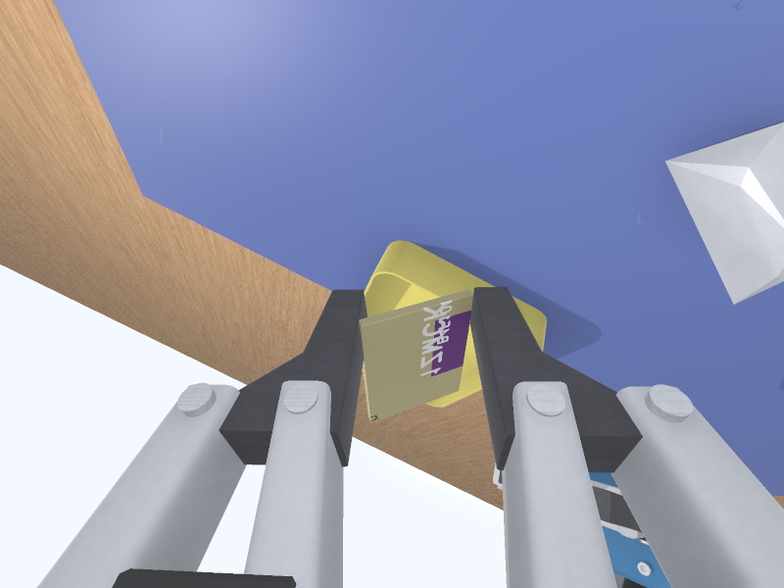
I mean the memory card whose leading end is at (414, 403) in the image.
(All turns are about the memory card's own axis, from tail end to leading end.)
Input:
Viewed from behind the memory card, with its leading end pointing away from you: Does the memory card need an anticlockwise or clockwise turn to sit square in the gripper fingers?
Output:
Clockwise

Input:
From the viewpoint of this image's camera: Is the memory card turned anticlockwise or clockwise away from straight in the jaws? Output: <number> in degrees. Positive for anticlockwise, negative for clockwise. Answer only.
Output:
25
